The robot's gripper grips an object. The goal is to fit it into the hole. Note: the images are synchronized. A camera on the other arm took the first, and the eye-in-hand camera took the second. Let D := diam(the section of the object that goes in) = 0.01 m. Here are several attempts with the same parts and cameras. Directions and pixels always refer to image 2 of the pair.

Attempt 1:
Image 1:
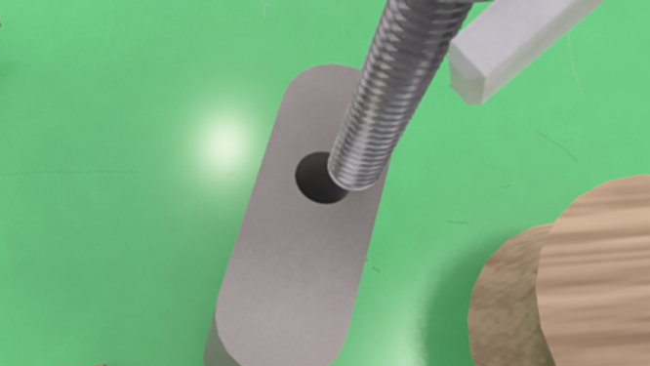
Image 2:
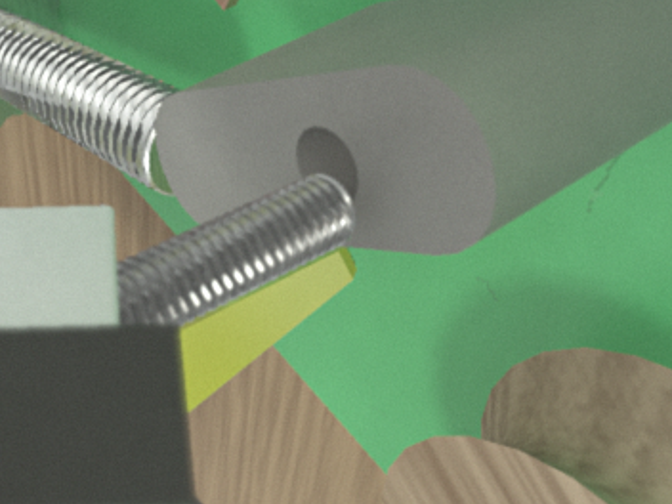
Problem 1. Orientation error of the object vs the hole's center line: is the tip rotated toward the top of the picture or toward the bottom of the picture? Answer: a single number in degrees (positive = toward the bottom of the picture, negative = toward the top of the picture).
+3

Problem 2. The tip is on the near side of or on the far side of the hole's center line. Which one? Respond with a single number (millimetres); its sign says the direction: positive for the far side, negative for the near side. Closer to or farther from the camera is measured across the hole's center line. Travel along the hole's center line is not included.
0

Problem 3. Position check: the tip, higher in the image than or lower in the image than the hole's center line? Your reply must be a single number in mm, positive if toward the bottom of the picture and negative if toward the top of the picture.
+5

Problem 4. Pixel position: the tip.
(328, 208)

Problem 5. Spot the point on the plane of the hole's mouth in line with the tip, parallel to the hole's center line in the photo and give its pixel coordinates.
(345, 199)

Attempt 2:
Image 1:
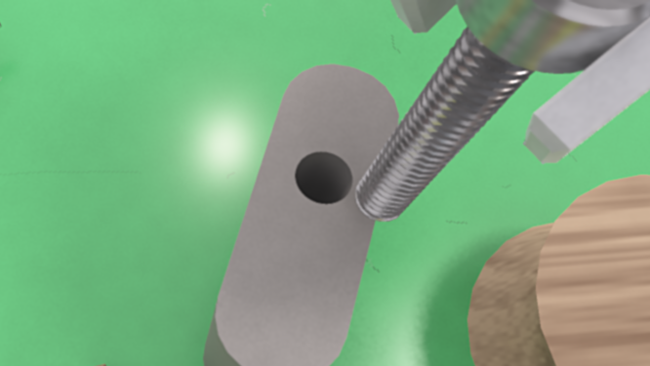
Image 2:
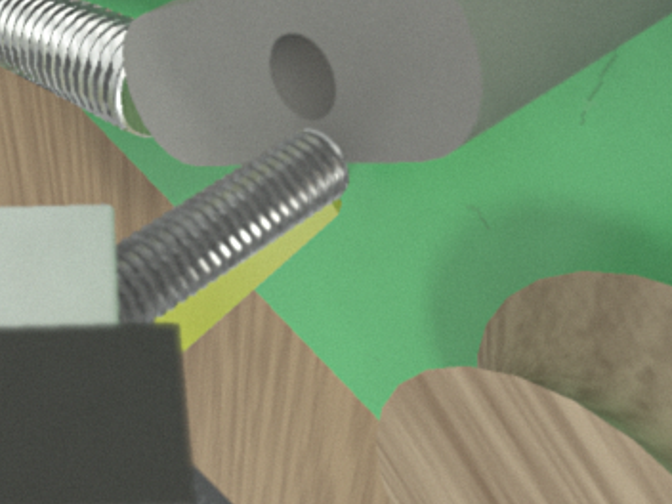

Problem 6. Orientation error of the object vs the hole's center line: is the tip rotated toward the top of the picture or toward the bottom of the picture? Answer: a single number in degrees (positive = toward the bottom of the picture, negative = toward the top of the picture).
-2

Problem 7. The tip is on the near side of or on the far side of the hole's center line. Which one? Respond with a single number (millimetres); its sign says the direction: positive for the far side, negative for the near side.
+4

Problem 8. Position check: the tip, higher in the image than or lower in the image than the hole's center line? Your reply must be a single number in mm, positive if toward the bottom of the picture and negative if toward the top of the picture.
+10

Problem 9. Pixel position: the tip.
(320, 162)

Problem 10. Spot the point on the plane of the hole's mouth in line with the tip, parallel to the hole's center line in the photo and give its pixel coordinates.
(322, 161)

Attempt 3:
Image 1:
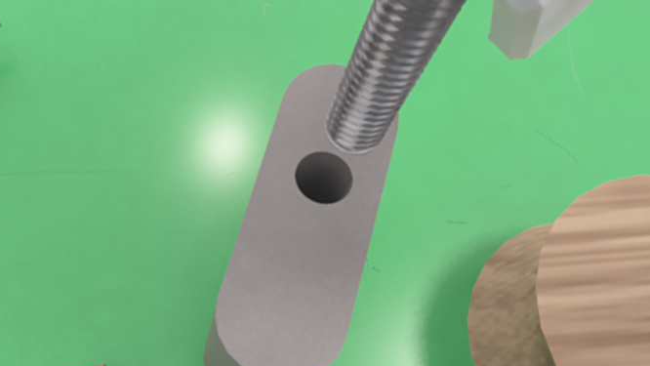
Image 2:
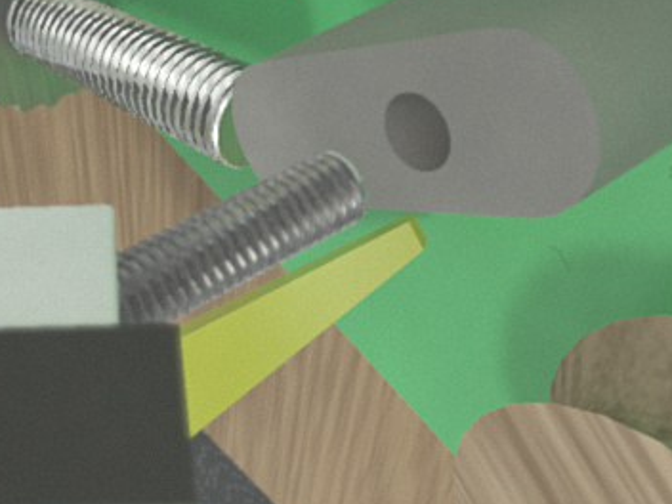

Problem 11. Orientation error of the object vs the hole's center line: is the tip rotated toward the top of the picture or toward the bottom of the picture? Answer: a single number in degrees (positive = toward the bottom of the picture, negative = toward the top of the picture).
+1

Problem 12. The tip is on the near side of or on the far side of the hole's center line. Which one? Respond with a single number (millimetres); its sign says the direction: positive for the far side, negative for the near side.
-1

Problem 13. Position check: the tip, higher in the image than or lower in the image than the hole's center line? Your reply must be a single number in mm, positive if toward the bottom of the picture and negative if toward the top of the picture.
+1

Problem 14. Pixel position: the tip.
(340, 186)

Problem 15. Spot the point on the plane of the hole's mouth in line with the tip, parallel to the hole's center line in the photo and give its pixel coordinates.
(426, 139)
